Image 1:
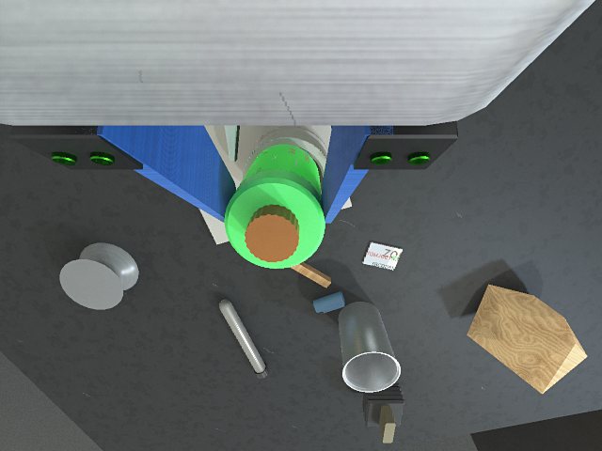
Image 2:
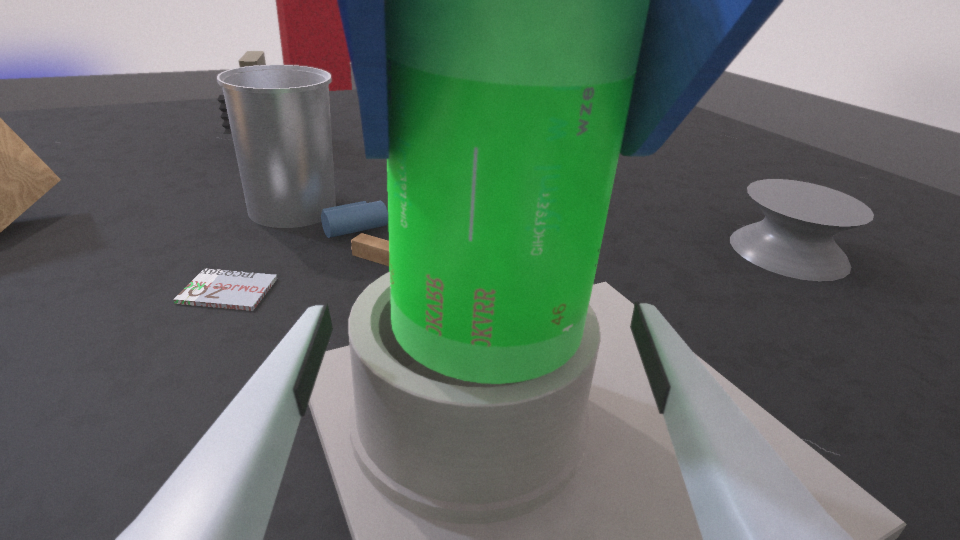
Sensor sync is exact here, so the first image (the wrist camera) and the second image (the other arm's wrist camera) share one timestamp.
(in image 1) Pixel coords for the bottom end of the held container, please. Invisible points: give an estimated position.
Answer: (284, 178)
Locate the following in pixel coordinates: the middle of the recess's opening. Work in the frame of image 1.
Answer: (288, 183)
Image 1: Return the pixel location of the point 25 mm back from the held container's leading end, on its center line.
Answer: (282, 189)
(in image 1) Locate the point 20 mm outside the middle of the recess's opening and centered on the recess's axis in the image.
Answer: (286, 193)
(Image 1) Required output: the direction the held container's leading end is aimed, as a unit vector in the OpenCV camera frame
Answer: [0.02, -0.43, 0.90]
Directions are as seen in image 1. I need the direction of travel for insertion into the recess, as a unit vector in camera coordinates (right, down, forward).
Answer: [0.01, -0.44, 0.90]
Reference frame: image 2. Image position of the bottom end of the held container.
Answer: (486, 323)
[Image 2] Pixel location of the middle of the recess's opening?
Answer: (475, 315)
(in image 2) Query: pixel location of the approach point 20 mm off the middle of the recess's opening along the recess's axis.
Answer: (479, 249)
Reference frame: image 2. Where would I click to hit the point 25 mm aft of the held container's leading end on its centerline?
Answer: (494, 238)
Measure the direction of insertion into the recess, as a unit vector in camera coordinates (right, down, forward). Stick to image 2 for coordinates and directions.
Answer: [-0.06, 0.86, 0.51]
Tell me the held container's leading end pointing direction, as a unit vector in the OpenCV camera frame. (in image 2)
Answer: [-0.07, 0.85, 0.52]
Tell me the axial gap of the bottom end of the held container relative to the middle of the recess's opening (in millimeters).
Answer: 0.5
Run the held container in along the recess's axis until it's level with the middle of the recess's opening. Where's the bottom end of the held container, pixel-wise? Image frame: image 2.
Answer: (486, 324)
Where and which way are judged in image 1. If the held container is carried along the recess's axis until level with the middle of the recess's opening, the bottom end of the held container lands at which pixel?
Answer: (284, 177)
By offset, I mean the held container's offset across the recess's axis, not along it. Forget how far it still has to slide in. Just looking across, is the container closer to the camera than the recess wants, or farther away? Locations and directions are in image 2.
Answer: closer
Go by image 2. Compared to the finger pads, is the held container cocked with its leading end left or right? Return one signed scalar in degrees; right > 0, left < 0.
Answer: -1
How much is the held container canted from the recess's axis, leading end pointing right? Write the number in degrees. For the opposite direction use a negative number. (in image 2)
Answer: -1
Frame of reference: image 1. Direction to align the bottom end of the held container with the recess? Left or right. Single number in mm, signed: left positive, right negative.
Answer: -3.0
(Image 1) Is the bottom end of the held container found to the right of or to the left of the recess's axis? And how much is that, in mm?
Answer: 3.0 mm left
